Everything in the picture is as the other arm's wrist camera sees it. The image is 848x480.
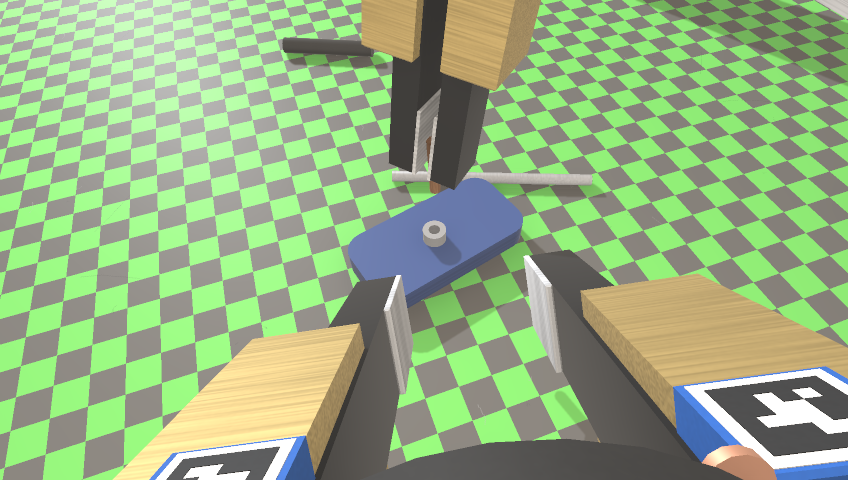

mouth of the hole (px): (434, 229)
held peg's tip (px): (435, 189)
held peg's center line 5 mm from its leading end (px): (434, 182)
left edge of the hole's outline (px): (428, 229)
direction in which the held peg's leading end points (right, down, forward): [0.06, 0.62, 0.78]
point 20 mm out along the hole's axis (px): (433, 205)
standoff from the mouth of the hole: 29.9 mm
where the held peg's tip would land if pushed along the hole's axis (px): (435, 227)
